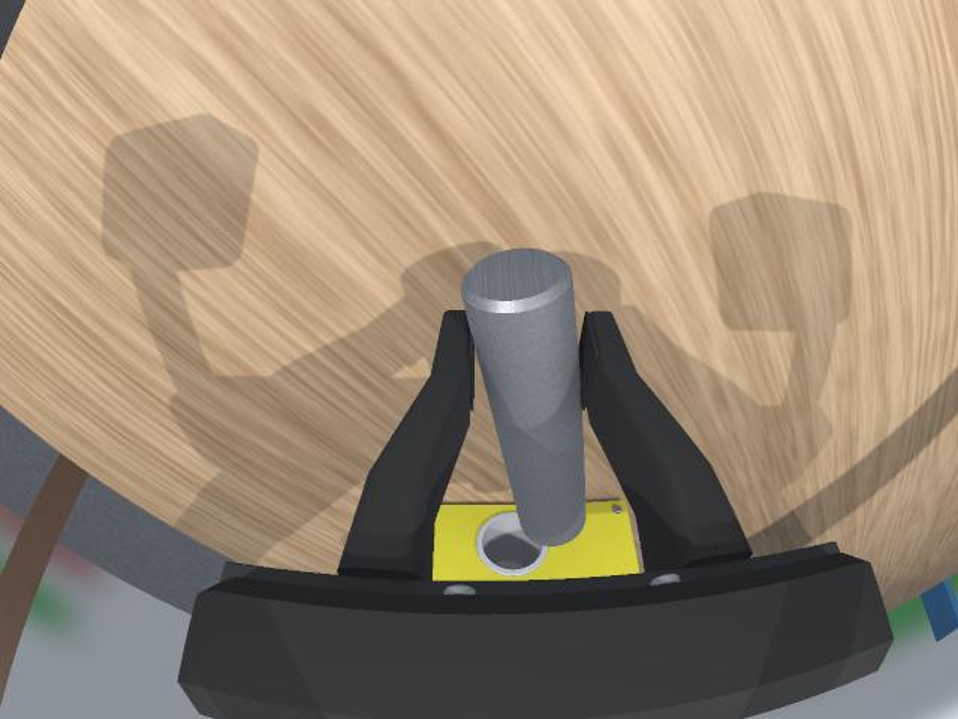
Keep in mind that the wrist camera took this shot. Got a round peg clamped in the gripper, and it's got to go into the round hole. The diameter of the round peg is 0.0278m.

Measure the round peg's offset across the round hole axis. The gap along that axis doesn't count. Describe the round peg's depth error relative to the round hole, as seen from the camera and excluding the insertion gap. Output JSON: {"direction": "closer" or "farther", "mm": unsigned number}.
{"direction": "closer", "mm": 3.6}
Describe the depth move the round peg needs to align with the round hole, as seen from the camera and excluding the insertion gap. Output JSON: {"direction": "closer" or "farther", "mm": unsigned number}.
{"direction": "farther", "mm": 3.6}
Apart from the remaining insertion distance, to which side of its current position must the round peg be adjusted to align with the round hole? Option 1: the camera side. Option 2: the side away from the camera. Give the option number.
2
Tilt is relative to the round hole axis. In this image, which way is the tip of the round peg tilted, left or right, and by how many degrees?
Right, 11 degrees
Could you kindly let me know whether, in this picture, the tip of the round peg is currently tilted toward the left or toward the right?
The tip is tilted toward the right.
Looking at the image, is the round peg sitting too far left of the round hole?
No
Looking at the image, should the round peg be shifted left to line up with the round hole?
Yes
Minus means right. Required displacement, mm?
16.0 mm
